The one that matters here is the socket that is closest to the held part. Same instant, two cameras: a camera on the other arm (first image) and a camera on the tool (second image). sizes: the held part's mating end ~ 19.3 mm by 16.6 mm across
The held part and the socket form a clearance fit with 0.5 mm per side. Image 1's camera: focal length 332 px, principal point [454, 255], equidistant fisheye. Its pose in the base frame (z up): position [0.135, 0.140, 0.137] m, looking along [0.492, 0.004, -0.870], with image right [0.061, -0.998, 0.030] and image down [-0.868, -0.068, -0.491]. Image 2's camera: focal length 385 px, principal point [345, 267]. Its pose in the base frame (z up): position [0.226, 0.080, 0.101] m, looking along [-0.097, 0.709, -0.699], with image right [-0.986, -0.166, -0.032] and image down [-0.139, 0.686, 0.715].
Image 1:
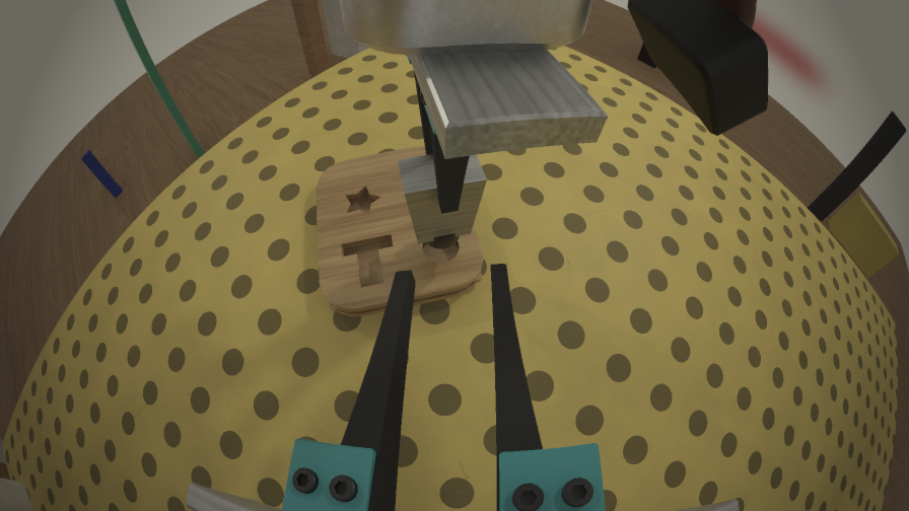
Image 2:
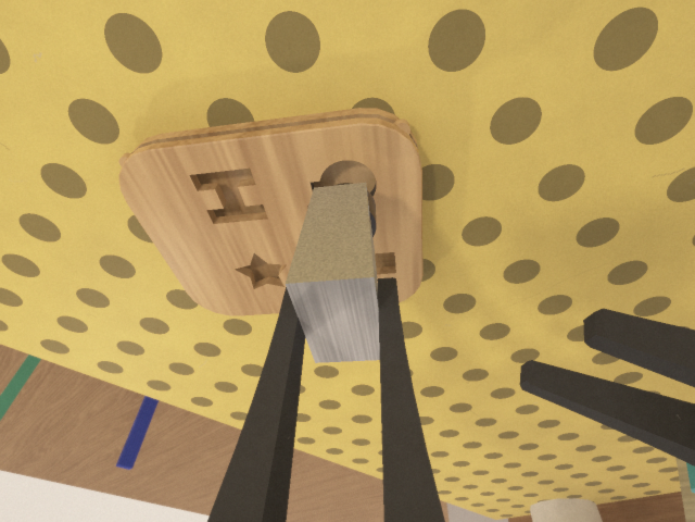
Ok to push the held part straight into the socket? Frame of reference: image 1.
Yes. It's lined up and straight, so guide it straight in.
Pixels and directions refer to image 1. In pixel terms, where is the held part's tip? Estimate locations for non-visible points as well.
[441, 234]
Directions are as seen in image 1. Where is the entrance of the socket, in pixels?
[440, 246]
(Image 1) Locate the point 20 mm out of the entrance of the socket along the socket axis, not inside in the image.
[440, 222]
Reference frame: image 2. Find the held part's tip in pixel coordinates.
[346, 206]
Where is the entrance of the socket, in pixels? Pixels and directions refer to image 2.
[348, 185]
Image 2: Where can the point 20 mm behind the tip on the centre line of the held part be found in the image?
[344, 253]
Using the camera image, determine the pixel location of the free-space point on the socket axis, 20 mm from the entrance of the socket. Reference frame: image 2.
[346, 227]
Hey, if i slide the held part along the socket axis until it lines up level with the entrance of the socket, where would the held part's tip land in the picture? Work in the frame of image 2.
[347, 184]
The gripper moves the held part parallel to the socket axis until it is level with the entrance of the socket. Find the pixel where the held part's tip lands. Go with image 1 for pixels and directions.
[441, 246]
